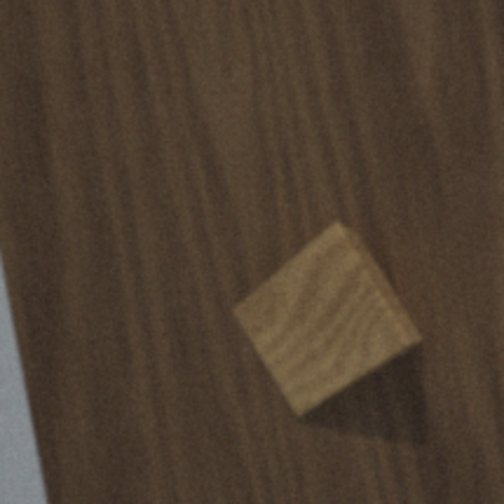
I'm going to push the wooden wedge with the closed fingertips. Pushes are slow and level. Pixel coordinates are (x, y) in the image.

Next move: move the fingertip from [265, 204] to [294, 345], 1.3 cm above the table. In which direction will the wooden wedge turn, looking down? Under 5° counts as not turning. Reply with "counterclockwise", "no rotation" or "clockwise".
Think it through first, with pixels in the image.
In the image, it goes mostly down.
The center of mass is at [339, 314].
The push's line passes left of the center of mass.
Pushing down, left of the center of mass, turns it counterclockwise.
Answer: counterclockwise
